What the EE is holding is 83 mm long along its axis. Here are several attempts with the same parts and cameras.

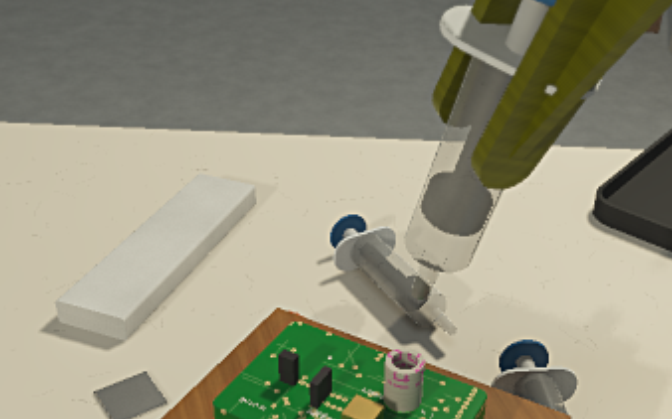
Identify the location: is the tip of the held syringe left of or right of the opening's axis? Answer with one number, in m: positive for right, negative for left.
0.0024

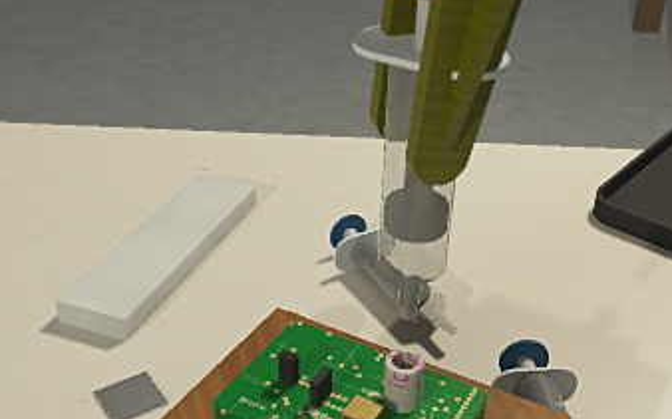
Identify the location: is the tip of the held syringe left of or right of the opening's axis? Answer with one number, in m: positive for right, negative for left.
-0.0001

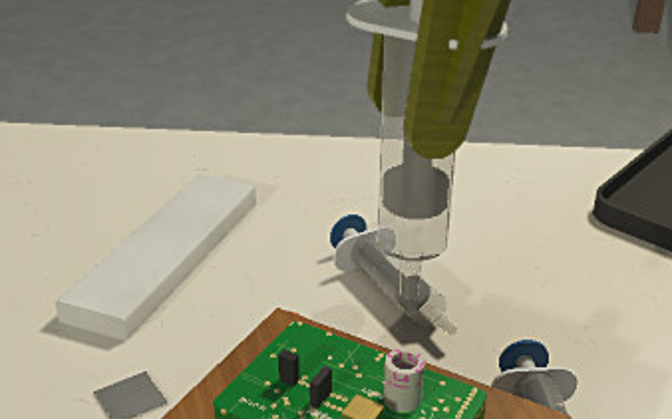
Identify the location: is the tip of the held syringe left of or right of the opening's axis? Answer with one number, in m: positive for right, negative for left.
0.0000

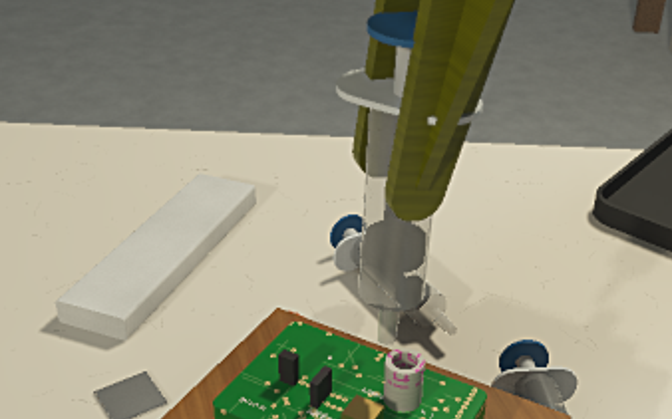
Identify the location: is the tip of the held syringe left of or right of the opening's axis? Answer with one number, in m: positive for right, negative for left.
-0.0048

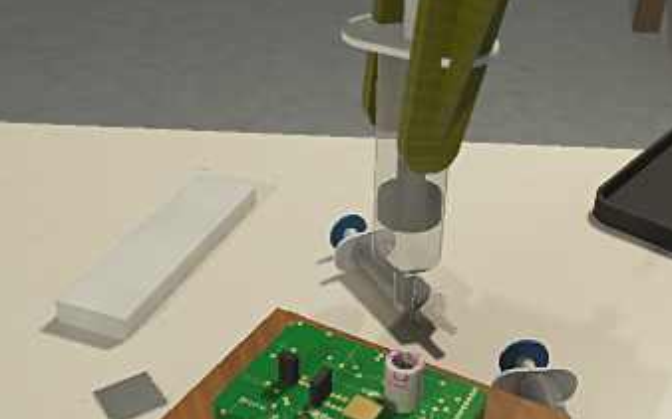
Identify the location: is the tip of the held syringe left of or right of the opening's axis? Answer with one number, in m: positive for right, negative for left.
-0.0012

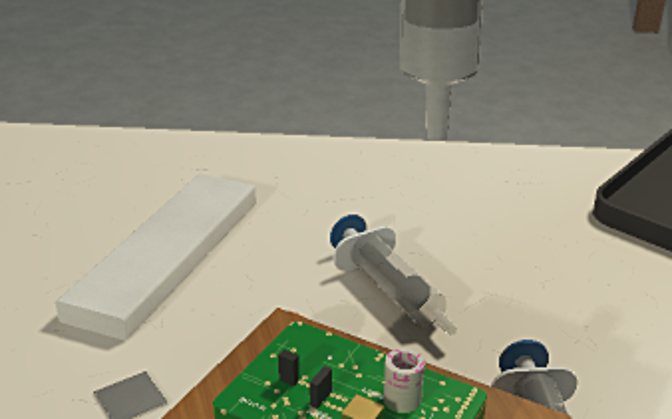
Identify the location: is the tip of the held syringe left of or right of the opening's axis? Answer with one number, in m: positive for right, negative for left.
0.0039

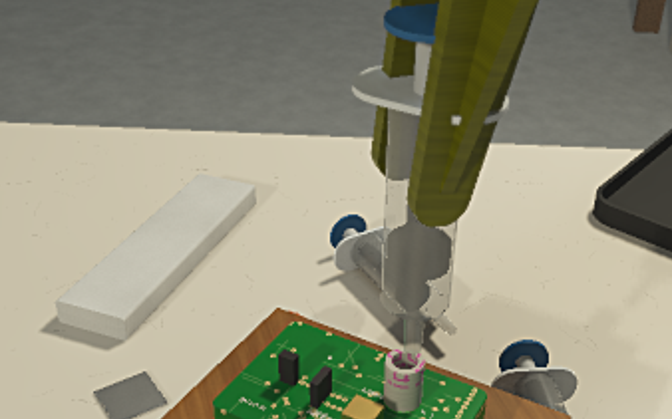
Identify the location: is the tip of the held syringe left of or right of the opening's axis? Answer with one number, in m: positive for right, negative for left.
0.0016

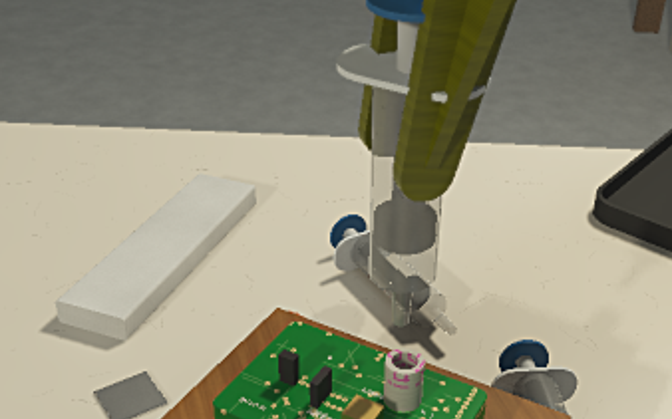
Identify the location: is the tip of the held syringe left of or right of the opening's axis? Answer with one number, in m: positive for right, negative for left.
-0.0017
